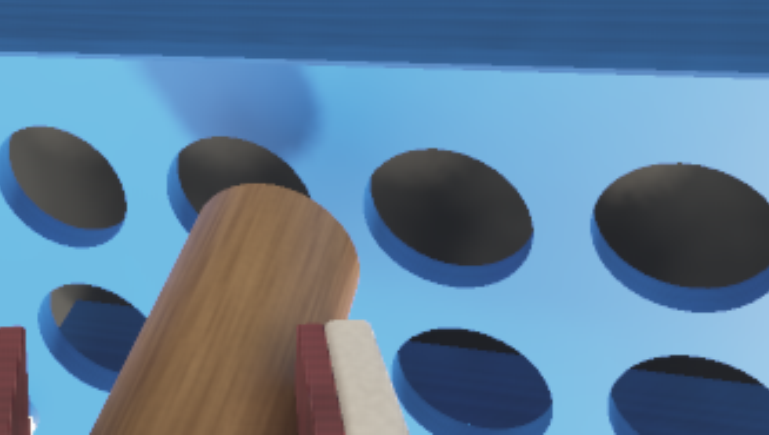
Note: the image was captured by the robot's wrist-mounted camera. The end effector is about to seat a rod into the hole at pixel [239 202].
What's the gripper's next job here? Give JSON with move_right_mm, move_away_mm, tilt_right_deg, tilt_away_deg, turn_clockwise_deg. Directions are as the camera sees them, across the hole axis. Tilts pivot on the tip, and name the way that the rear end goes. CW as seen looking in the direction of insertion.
{"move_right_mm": -5.9, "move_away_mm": 6.6, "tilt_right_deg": -2, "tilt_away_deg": 1, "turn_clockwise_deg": 0}
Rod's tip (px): [275, 254]
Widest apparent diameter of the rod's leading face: 174 px
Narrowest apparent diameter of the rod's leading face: 127 px
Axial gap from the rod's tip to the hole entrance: 11.4 mm
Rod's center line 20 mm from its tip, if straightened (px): [210, 398]
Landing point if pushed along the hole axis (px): [305, 187]
